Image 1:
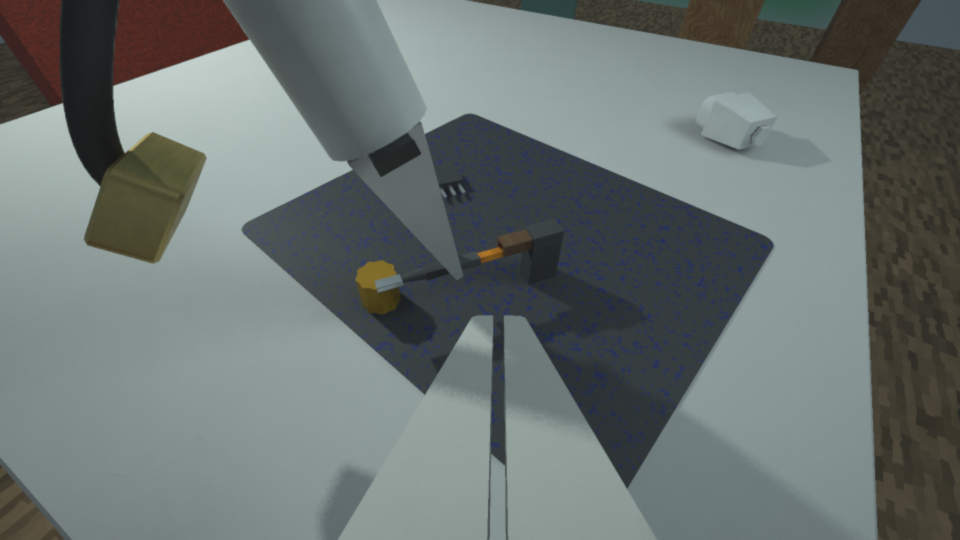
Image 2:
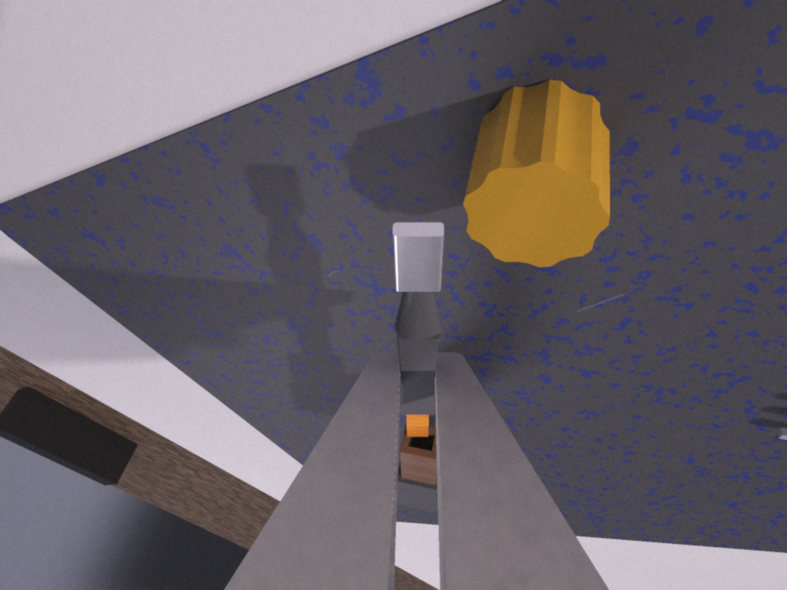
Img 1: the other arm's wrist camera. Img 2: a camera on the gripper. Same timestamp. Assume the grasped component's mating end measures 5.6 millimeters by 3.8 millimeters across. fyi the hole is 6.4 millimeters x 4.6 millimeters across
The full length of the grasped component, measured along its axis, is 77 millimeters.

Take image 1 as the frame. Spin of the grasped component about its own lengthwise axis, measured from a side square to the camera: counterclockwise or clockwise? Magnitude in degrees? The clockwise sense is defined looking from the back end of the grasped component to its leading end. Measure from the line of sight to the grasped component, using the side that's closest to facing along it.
Unclear from this view: probably between 50° clockwise and 1° counterclockwise. I'd look again from closer, or from another side.
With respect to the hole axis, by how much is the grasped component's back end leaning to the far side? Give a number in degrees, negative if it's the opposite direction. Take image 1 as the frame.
0
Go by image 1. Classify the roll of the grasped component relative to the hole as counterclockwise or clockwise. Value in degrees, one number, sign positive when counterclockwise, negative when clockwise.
+11
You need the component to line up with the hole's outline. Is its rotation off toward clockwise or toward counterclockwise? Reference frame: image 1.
It's off toward counterclockwise.
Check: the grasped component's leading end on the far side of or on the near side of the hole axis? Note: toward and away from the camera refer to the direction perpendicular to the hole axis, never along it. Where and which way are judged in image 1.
Far side
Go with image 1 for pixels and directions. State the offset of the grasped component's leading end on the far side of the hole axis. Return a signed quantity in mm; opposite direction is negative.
+0.7
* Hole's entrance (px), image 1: (500, 247)
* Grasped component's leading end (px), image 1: (501, 252)
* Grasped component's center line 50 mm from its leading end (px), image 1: (422, 274)
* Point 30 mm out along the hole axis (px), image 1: (454, 259)
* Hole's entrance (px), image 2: (421, 440)
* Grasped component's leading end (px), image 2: (417, 430)
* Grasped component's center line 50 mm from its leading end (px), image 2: (417, 323)
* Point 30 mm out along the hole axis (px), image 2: (422, 385)
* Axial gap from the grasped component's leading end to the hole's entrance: 0.2 mm
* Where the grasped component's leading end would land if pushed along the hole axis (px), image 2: (417, 430)
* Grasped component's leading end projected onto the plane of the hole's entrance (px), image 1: (501, 251)
